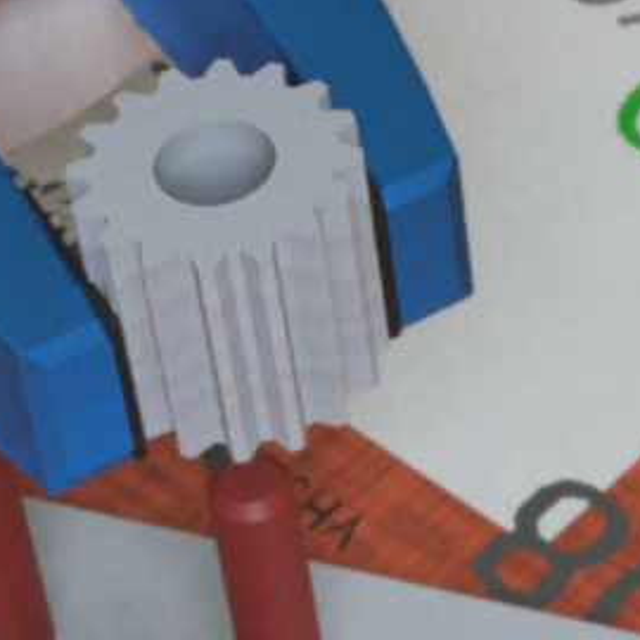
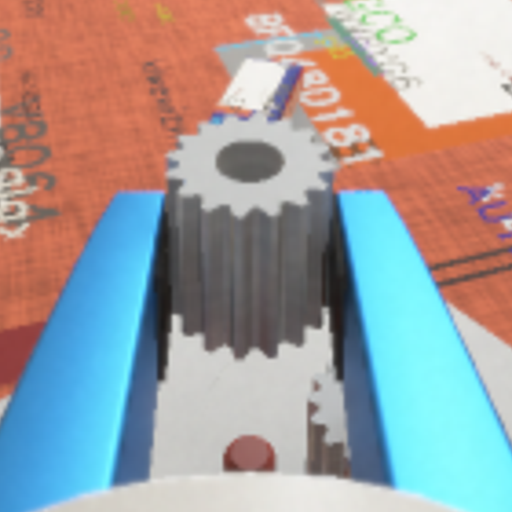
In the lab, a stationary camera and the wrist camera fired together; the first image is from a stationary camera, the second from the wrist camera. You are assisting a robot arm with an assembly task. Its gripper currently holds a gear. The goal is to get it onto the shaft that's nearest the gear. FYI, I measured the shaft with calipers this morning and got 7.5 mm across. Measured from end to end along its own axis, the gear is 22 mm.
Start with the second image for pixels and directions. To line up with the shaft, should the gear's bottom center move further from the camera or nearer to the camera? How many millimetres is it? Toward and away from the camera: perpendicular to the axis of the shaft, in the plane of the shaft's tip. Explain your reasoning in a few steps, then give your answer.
The second image: bottom at [249, 295], shaft at [249, 452]
The first image: bottom at [249, 353], shaft at [248, 479]
Let g be the gap along the axis, d the offset away from the second image's camera, and s the offset to the right in the second image
s ≈ 0.0 mm
In the second image it looks 18.5 mm out along the axis: 0.64 g + 0.77 d = 18.5
In the first image it looks 9.9 mm out along the axis: 0.65 g - 0.72 d - 0.24 s = 9.9
Solving: g = 21.8 mm, d = 5.9 mm
Answer: nearer, 5.9 mm
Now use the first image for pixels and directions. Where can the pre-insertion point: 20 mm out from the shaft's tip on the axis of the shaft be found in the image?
[219, 323]
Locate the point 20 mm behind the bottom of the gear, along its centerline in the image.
[218, 180]
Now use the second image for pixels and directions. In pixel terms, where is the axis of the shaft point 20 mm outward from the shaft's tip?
[249, 339]
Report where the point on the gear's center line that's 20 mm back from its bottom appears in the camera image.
[249, 173]
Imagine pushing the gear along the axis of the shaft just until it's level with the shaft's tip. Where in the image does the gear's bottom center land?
[249, 416]
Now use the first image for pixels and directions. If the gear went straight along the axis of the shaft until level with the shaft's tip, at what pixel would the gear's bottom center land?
[279, 524]
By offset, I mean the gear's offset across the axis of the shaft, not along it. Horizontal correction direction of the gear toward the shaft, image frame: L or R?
L
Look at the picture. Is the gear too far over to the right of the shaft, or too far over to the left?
right
